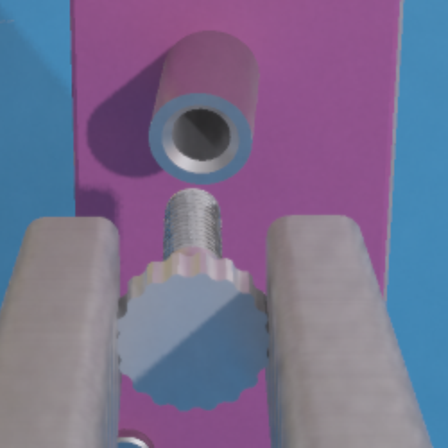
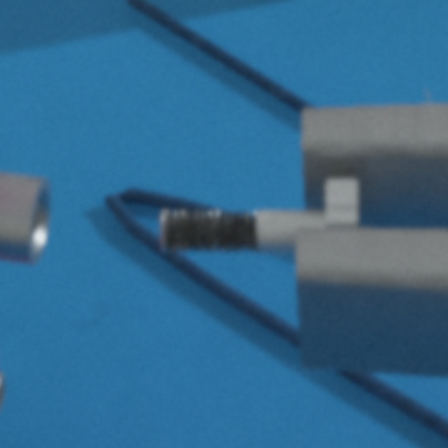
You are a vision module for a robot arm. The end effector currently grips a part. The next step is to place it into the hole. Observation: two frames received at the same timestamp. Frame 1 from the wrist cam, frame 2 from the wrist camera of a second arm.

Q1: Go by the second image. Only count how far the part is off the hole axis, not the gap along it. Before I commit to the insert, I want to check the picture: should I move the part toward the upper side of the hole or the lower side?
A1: Move it toward the lower side in the picture.
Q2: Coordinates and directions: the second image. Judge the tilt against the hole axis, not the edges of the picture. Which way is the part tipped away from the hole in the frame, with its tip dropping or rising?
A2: dropping
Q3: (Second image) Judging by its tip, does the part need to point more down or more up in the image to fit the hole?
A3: up
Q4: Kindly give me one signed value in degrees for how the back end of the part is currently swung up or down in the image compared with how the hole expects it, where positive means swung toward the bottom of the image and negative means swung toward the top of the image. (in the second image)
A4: -6°
